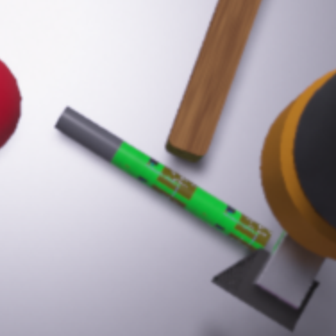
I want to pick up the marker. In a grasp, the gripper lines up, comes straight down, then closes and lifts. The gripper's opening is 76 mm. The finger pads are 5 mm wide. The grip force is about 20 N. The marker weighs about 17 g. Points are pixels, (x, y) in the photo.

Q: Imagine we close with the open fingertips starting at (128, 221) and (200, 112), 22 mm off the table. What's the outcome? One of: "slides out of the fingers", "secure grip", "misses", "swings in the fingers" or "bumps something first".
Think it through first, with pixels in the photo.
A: Way in: clear.
Between the pads: nothing. They close 6 mm short of it.
Answer: misses
